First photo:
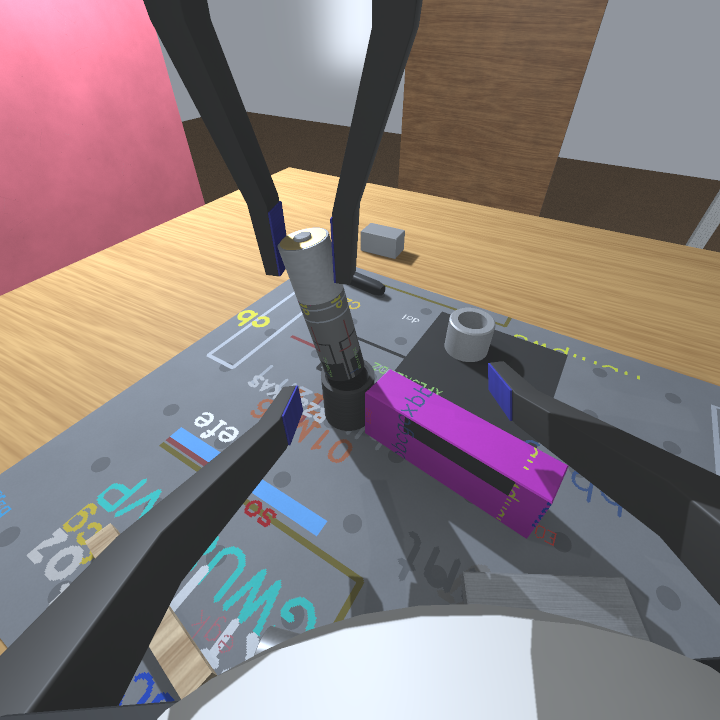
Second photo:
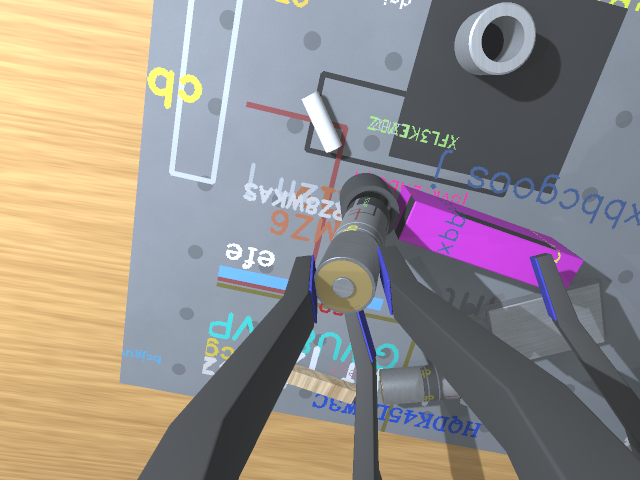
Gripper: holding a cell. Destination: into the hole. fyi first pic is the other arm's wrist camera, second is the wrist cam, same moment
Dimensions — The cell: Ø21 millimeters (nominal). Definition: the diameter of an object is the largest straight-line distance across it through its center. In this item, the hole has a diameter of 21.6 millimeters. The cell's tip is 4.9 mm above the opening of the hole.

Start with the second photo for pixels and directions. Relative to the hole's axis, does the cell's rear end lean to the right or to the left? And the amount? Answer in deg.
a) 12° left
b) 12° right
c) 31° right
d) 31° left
a

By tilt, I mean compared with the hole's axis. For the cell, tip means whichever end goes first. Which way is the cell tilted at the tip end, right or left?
Right
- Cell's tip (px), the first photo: [344, 367]
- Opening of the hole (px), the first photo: [347, 374]
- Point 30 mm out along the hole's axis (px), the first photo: [346, 329]
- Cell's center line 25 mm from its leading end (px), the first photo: [332, 328]
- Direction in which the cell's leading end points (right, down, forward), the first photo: [0.19, 0.74, 0.64]
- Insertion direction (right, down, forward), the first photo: [-0.02, 0.73, 0.68]
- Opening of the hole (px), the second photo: [370, 214]
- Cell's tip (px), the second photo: [367, 217]
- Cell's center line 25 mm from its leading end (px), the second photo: [361, 236]
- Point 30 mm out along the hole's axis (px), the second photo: [377, 235]
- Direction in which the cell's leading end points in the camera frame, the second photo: [0.21, -0.35, 0.91]
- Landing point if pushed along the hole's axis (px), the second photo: [367, 214]
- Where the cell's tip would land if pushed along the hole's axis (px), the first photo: [344, 373]
